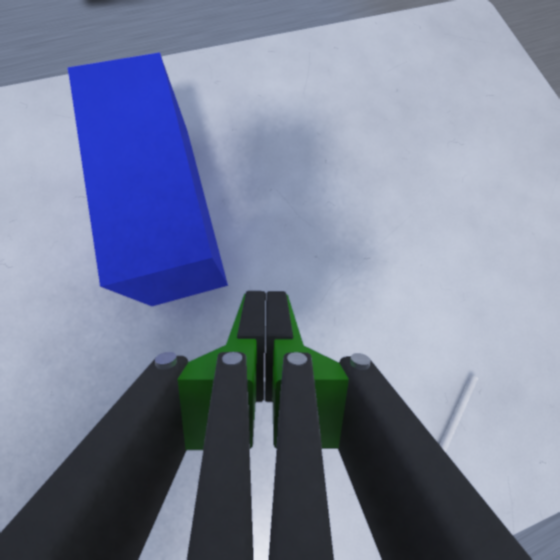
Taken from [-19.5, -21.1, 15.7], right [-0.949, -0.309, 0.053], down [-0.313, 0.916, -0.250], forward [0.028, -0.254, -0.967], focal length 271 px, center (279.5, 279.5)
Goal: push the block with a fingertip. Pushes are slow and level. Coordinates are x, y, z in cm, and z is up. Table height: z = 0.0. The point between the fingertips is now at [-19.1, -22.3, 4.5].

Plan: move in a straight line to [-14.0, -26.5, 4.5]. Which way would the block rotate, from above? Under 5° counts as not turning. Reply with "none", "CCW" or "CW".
CW

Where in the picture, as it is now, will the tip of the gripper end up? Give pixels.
[187, 195]

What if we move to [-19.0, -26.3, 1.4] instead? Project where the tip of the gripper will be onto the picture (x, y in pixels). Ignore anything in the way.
[286, 256]

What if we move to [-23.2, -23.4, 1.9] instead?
[347, 329]

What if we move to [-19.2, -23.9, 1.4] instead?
[276, 298]

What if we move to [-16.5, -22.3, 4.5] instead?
[205, 298]

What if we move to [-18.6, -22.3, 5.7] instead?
[251, 309]

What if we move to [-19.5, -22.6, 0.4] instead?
[273, 323]

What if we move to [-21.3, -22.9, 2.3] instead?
[310, 326]
